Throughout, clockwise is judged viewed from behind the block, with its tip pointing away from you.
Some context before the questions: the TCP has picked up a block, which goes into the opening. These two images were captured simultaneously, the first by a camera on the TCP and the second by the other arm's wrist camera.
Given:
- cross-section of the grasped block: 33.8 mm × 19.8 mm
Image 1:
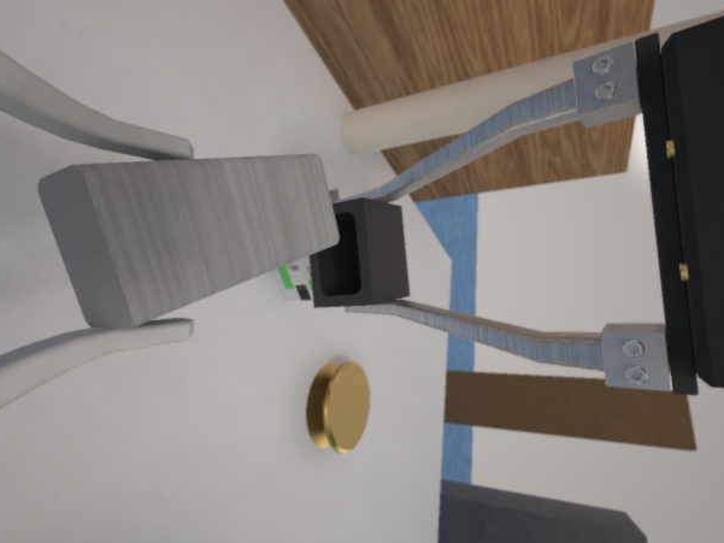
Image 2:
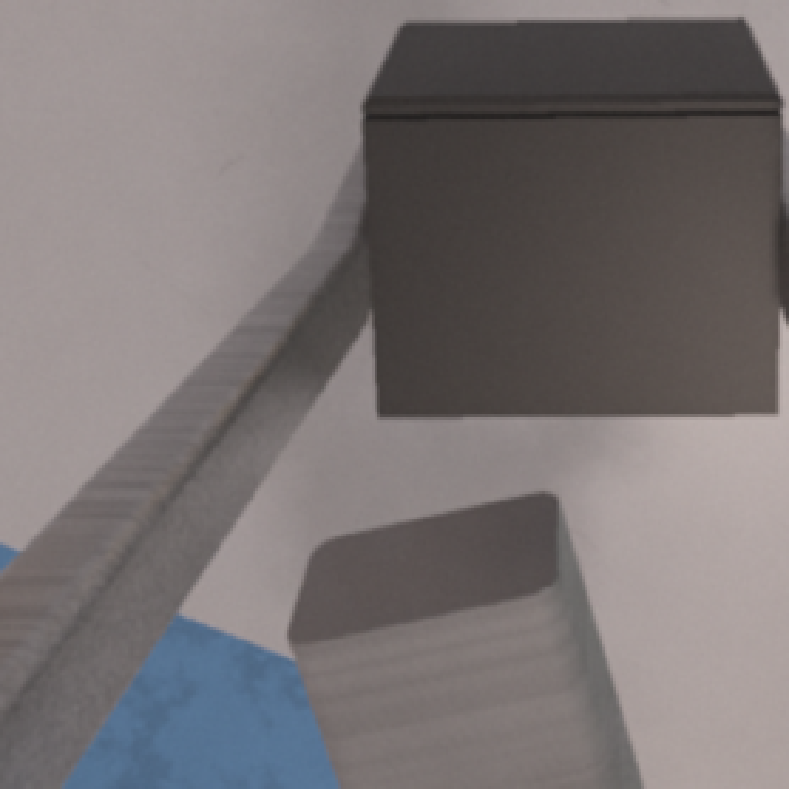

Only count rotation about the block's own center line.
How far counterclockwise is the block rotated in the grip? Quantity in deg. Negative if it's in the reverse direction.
5

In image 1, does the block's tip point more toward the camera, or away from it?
Away
